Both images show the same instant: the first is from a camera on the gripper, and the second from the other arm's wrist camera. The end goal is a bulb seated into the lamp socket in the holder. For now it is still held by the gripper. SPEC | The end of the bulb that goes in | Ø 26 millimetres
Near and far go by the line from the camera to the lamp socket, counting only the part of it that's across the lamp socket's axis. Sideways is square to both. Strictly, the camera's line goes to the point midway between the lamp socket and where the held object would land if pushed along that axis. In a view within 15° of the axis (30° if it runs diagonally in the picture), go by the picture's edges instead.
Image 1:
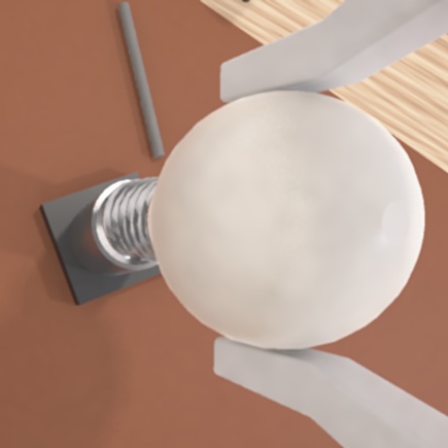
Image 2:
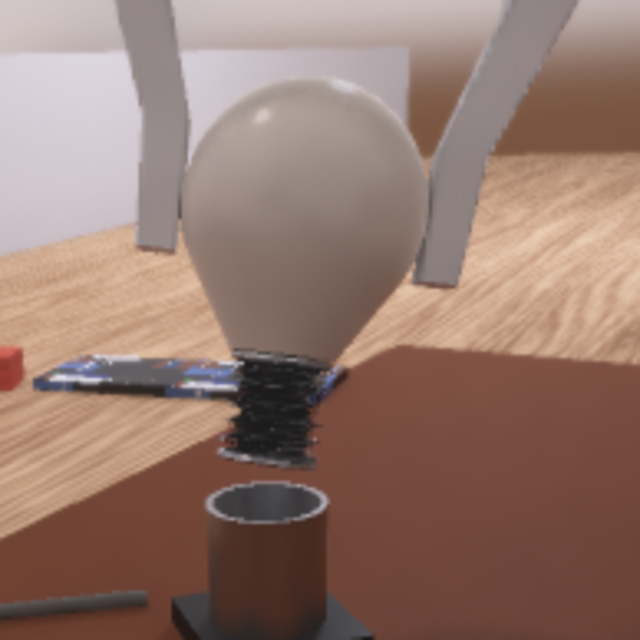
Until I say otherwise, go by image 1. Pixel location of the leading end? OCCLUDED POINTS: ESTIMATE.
[135, 219]

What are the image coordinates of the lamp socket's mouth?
[135, 224]

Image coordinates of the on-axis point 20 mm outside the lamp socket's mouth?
[156, 214]

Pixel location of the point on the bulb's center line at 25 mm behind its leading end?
[183, 220]

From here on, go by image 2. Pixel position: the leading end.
[266, 463]

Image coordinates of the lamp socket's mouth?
[266, 501]

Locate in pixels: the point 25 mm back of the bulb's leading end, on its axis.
[281, 359]

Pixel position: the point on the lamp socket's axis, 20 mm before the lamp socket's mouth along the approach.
[265, 424]

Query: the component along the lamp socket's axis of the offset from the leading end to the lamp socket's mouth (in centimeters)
1.13

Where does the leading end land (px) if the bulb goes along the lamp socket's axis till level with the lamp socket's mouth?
[267, 507]

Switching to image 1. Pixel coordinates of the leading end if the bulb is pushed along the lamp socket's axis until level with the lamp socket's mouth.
[124, 224]

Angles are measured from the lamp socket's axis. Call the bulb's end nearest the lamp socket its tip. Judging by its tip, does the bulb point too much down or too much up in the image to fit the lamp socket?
up

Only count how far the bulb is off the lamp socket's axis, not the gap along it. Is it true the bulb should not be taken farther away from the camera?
No

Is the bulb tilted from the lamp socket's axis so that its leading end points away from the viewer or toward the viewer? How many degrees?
9° toward
